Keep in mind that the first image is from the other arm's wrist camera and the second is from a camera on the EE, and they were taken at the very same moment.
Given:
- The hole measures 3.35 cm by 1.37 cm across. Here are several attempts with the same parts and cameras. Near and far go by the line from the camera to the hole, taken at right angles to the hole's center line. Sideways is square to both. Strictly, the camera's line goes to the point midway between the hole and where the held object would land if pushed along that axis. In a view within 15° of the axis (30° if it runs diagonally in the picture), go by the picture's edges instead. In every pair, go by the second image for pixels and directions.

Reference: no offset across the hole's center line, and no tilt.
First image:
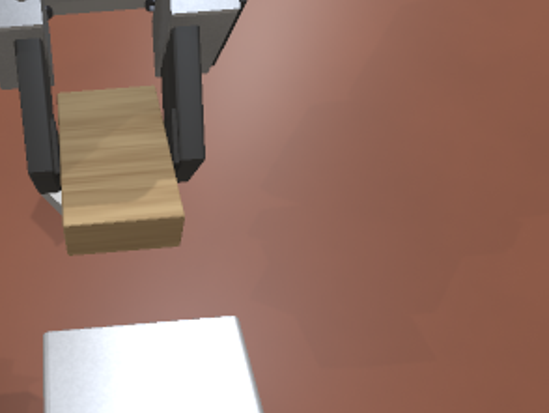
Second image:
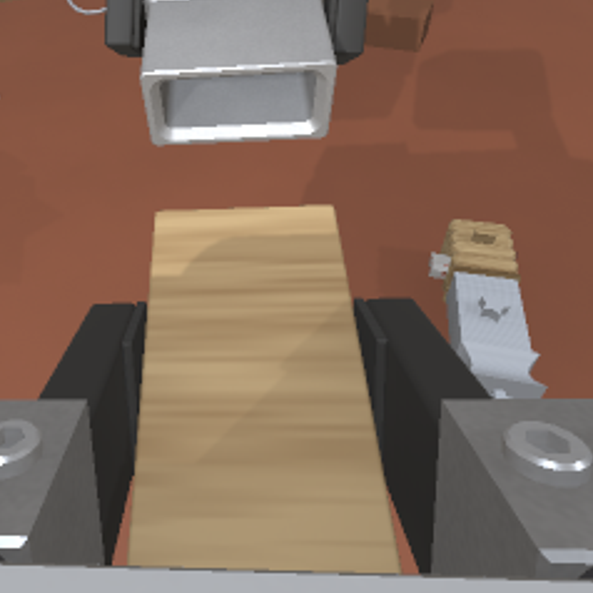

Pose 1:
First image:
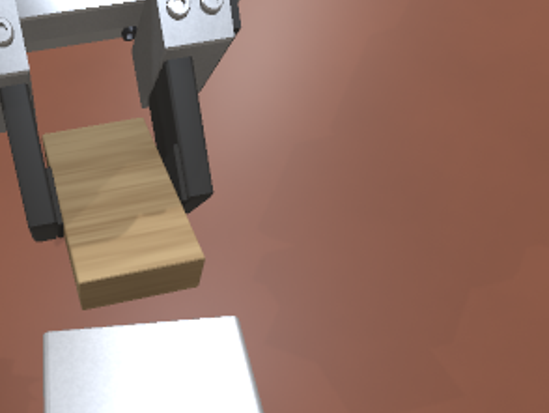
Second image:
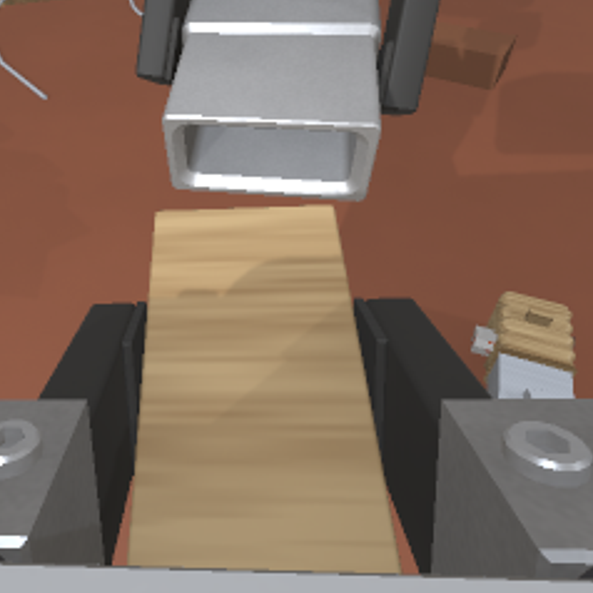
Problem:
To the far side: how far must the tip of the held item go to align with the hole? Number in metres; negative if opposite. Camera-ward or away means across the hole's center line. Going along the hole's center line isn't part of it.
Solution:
-0.0002
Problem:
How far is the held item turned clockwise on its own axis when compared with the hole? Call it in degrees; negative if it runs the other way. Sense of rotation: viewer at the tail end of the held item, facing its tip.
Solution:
0
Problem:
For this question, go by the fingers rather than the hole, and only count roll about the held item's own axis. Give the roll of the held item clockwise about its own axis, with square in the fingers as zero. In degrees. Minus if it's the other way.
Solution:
0
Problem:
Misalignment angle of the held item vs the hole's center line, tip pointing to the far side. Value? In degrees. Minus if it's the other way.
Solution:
0
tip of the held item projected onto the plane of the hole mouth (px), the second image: (252, 160)
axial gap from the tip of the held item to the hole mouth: 0.0172 m

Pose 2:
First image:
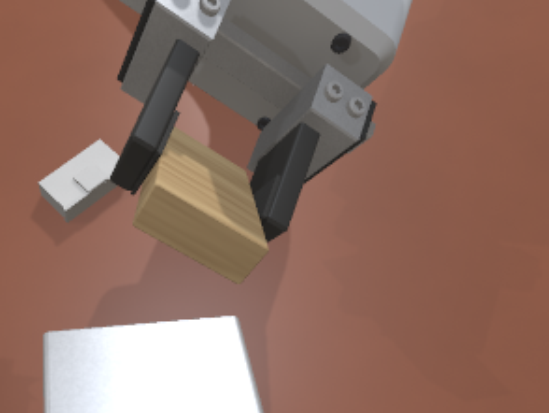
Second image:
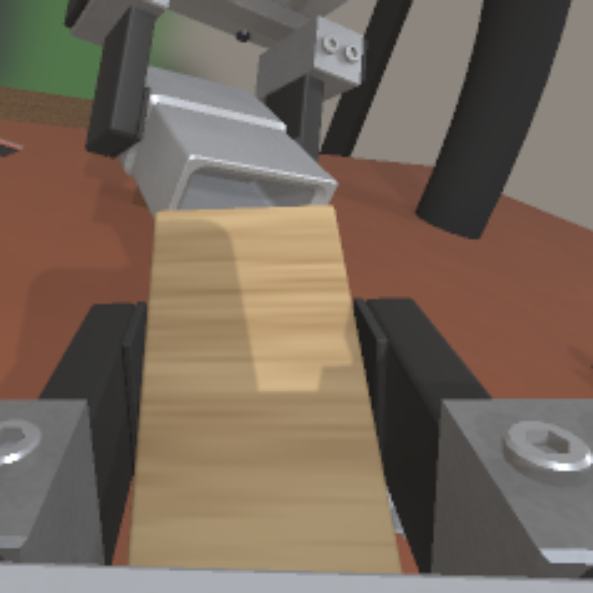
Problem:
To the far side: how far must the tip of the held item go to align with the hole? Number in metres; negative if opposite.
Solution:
0.0185
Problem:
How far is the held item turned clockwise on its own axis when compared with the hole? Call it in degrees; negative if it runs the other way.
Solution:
-28
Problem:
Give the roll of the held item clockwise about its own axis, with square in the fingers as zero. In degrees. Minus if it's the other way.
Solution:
0
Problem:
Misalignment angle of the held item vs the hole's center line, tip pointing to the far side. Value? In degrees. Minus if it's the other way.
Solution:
-3
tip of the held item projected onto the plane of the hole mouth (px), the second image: (201, 165)
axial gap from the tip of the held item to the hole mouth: 0.0231 m
